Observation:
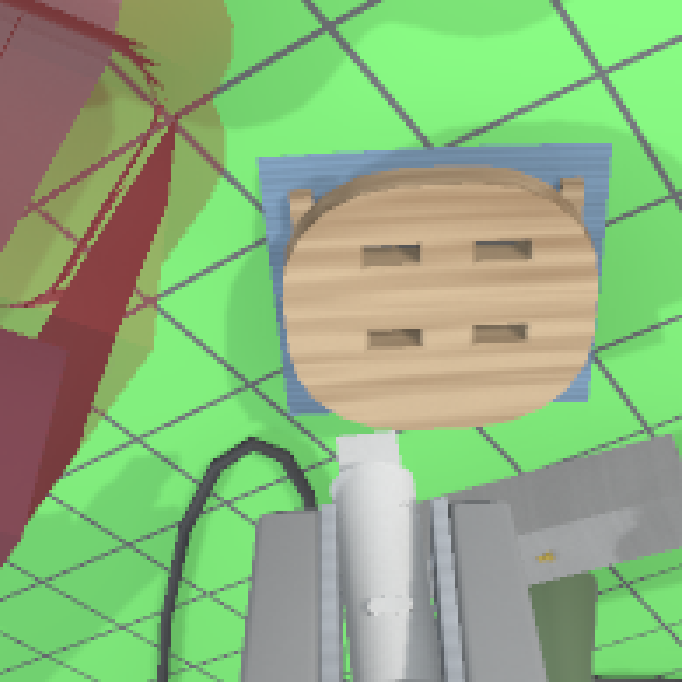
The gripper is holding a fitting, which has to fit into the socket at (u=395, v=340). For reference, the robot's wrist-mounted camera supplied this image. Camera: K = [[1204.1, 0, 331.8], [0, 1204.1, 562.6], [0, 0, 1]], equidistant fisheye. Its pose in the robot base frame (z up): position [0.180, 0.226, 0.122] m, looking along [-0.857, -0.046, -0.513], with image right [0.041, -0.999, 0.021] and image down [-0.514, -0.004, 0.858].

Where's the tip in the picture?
(366, 440)
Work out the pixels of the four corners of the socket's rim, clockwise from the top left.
(368, 333), (422, 330), (422, 348), (369, 350)
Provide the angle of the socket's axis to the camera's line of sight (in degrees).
39 deg
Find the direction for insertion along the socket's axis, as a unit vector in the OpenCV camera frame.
[-0.01, -0.76, 0.65]
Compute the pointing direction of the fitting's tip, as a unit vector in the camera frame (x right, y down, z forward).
[-0.09, -0.85, 0.51]
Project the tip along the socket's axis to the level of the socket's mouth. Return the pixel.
(360, 313)
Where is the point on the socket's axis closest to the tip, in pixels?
(404, 467)
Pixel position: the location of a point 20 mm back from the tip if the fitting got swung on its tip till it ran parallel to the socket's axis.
(371, 566)
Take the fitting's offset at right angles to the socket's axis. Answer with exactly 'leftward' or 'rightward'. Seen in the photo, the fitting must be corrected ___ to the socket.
rightward
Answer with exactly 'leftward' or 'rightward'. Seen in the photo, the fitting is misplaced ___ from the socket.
leftward
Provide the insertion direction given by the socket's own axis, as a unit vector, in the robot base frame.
[-0.17, -0.02, -0.99]
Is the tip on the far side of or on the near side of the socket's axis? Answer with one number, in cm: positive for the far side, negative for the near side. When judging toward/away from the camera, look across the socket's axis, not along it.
-0.51
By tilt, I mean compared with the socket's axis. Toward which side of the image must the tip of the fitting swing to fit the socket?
Right
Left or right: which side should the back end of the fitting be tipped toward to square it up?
Left
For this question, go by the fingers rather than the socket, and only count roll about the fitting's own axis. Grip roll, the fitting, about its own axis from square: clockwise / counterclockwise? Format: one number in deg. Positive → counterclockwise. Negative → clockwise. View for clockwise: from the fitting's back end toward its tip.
0
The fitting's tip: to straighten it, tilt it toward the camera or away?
Away, by 10°.
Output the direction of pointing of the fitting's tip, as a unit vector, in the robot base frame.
[-0.01, 0.07, -1.00]
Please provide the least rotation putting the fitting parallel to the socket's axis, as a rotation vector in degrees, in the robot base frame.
[-5, 9, 1]
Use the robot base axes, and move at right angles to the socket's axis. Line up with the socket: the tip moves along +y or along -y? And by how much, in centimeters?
-y, 0.51 cm
